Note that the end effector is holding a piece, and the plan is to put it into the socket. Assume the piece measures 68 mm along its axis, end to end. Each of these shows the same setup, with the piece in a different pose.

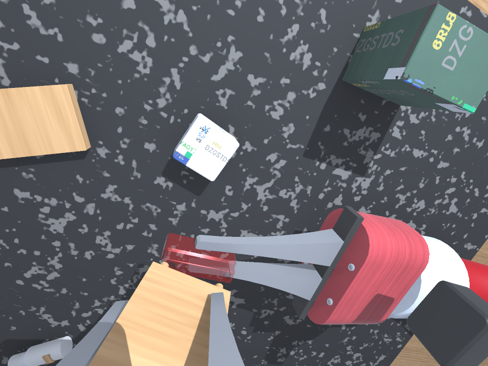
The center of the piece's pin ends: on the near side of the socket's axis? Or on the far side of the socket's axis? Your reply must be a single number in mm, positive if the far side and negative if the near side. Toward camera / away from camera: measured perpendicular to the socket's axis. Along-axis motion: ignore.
-1
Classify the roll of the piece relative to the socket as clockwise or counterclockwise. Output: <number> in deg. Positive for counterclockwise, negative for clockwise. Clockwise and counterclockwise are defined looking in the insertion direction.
-3
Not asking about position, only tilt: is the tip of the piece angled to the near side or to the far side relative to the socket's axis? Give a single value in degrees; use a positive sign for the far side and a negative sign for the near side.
4
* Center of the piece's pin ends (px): (192, 275)
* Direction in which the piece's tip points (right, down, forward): [0.05, -0.33, 0.94]
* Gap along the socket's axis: 4 mm

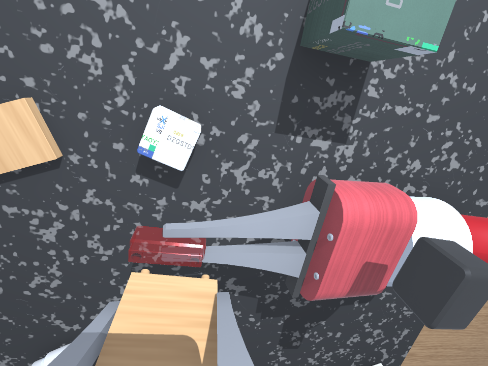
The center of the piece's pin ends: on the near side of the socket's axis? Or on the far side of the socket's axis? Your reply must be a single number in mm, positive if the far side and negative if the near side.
2
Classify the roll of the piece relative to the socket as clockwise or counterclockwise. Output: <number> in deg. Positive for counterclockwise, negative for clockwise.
-2
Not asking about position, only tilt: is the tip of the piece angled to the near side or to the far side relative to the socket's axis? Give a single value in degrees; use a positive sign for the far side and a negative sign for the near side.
0
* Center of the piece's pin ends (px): (176, 274)
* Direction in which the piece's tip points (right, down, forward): [-0.11, -0.41, 0.91]
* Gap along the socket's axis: 9 mm

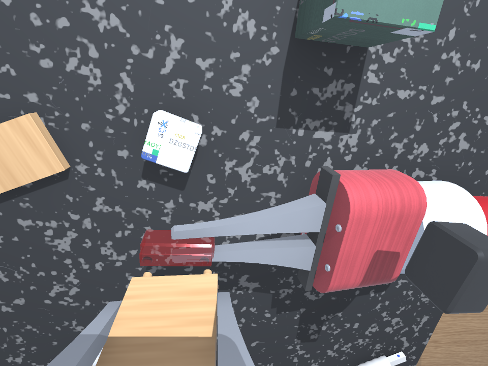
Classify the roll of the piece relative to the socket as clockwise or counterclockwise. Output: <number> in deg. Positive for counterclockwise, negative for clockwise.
6
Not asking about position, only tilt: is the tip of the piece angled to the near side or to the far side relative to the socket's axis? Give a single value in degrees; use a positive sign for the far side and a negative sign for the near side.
-3
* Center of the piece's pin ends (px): (178, 272)
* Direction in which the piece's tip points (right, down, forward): [-0.07, -0.45, 0.89]
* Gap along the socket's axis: 10 mm

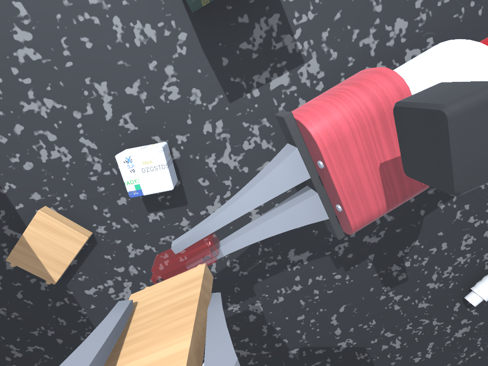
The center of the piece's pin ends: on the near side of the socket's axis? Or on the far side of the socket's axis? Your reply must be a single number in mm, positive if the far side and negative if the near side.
-5
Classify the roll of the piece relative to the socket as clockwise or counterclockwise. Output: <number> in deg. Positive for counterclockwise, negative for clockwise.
-2
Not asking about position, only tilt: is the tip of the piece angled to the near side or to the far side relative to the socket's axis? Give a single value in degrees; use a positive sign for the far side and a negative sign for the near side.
6
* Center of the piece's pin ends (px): (174, 278)
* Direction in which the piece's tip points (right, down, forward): [-0.04, -0.26, 0.96]
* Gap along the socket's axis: 12 mm
